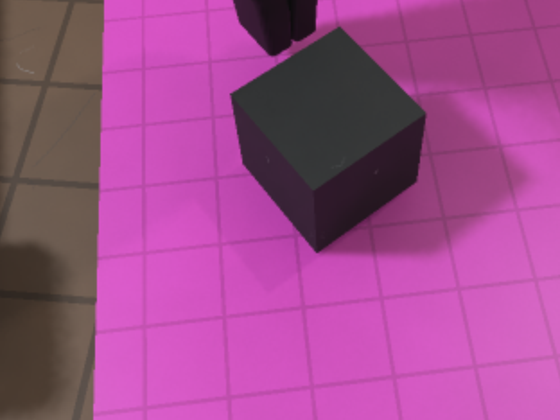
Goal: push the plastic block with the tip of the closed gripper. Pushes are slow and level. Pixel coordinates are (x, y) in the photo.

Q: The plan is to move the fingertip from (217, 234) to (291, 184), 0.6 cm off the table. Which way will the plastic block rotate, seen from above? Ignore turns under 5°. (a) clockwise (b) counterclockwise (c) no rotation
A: c
